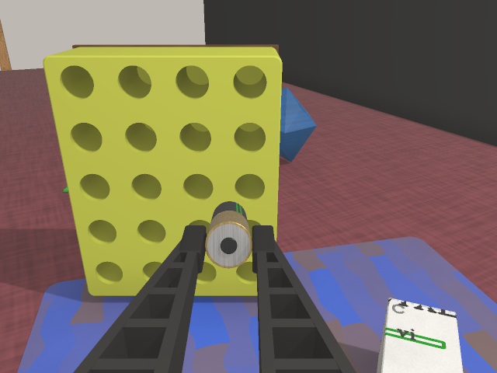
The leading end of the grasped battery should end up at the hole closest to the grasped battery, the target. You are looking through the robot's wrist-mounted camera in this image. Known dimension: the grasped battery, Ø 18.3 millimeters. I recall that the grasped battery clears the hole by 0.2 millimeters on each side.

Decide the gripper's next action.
Swing the grasped battery's tail end 19.6 degrees away from the camera, pivoting on its leading end. Move the grasped battery 11.0 mm right and 0.9 mm towards the camera. Then guide it straight in.
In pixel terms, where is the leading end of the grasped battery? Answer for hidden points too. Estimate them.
(229, 218)
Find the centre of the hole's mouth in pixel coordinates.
(249, 187)
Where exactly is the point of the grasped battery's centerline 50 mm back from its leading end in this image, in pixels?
(229, 237)
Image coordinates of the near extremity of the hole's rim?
(250, 173)
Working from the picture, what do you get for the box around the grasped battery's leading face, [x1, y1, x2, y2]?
[212, 201, 246, 234]
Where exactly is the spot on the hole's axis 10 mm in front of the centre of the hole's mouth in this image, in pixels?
(249, 194)
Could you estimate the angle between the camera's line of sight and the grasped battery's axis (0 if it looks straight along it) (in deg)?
9.2 degrees
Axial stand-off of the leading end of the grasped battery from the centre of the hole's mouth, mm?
38.4 mm
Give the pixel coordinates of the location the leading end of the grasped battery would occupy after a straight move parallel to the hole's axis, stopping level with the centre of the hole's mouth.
(232, 188)
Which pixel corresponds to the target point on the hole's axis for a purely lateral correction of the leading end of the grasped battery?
(249, 217)
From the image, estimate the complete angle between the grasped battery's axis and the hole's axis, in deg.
19.6 degrees
